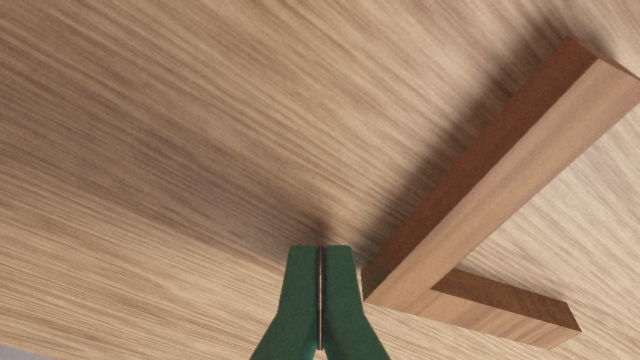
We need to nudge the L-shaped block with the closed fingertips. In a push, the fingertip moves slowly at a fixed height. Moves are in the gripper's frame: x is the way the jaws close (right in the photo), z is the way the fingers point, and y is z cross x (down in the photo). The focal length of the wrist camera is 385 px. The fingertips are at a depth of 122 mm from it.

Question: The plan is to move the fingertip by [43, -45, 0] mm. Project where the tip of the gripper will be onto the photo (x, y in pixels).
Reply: [501, 156]

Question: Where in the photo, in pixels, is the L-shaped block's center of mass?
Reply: [477, 255]

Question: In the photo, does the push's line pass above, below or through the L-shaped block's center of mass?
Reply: Above it

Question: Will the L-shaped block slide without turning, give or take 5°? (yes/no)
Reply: no
